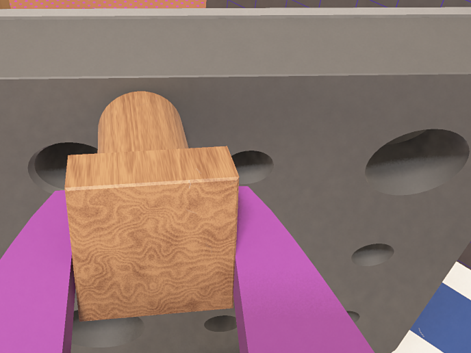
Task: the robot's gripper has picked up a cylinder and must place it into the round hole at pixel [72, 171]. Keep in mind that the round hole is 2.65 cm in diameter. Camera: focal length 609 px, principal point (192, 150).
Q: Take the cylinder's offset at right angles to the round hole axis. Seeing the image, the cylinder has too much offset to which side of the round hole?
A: The right
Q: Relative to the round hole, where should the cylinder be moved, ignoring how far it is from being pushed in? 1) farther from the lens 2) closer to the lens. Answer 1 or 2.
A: 1
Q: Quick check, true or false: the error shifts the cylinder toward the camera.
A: True
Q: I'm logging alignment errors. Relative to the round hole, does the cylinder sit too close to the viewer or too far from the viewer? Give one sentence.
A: It sits too close to the viewer.
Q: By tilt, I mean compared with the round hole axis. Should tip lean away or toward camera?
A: toward
